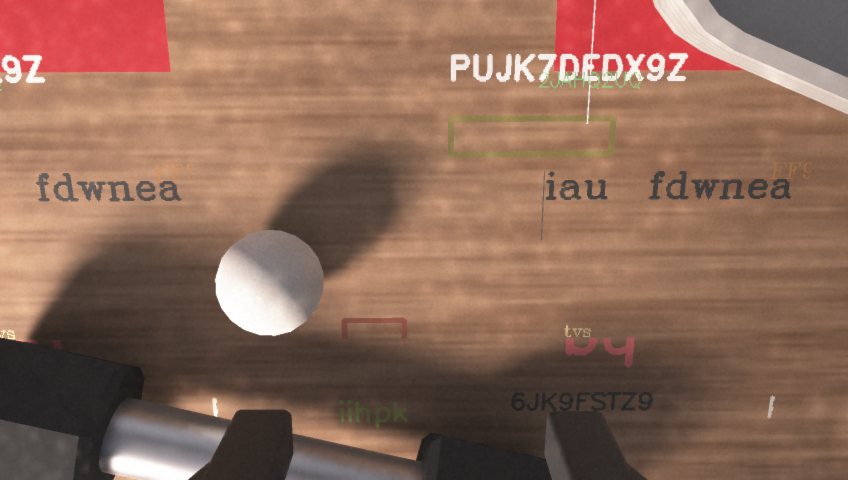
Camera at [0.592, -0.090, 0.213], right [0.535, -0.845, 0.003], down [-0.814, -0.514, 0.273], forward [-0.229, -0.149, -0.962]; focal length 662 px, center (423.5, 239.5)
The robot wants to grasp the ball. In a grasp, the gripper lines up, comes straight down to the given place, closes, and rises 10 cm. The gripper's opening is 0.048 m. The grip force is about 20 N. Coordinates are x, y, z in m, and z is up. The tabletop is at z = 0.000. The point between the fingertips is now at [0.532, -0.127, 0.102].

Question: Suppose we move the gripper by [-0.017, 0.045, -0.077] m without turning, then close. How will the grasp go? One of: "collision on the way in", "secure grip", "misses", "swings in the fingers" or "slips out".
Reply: slips out

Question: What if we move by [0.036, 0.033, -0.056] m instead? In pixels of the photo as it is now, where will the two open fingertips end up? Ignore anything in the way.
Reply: [291, 142] and [481, 143]

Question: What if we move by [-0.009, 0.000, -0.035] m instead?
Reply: [301, 381] and [497, 382]

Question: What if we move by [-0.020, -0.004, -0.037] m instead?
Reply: [295, 417] and [485, 418]

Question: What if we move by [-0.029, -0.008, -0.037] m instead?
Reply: [289, 454] and [477, 455]
